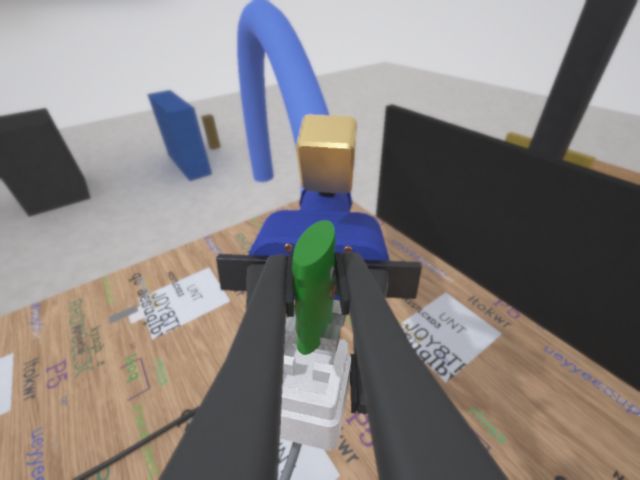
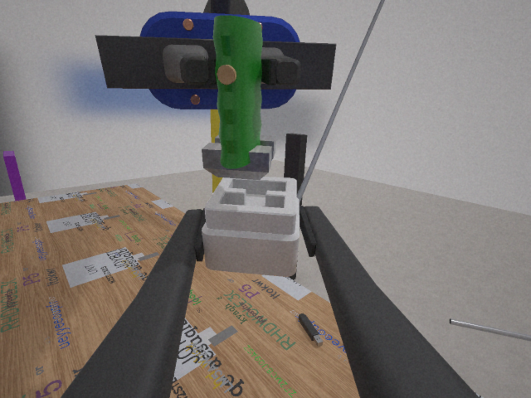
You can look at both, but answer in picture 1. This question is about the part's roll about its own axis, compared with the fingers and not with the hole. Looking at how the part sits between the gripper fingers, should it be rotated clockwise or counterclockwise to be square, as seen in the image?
Counterclockwise
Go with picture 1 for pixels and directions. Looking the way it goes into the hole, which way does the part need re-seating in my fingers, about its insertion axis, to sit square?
Counterclockwise
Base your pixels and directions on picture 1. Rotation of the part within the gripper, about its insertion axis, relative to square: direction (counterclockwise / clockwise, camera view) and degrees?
clockwise, 18°
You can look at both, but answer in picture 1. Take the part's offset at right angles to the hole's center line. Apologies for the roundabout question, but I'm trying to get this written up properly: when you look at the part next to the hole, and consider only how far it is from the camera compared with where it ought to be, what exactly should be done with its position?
Move it closer to the camera
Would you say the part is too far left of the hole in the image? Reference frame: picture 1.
No
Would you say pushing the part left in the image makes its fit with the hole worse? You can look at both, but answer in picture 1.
No
